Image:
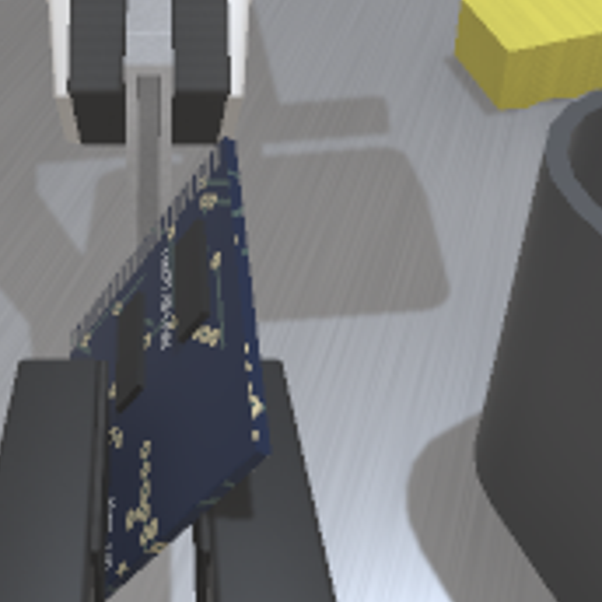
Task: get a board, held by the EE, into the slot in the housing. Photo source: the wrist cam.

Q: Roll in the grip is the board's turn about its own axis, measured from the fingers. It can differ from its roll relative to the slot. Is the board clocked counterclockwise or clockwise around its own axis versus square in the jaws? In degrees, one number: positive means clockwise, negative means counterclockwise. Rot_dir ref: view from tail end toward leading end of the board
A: 29.1

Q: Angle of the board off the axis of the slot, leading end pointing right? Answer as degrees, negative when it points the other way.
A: 0.0

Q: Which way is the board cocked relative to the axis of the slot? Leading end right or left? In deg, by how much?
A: 0.0°

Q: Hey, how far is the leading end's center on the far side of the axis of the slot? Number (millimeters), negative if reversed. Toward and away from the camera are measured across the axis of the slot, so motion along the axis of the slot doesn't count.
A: 3.4

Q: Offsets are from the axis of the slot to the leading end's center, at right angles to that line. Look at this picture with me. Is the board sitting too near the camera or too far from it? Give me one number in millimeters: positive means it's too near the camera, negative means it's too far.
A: -3.4 mm

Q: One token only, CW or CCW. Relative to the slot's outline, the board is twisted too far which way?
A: CW

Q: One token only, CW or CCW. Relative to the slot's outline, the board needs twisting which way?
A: CCW

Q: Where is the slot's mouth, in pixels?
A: (149, 206)

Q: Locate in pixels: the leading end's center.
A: (146, 243)

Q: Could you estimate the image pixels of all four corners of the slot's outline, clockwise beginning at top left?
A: (137, 75), (160, 75), (158, 312), (139, 312)

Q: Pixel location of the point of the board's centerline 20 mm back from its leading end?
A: (146, 367)

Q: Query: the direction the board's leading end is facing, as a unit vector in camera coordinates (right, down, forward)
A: [0.00, -0.62, 0.78]

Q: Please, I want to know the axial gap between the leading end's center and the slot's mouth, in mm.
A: 3.5

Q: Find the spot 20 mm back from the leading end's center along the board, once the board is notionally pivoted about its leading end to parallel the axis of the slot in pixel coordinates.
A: (146, 367)

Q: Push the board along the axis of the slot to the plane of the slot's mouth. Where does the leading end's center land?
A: (146, 225)

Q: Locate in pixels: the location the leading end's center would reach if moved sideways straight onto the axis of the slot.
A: (149, 225)
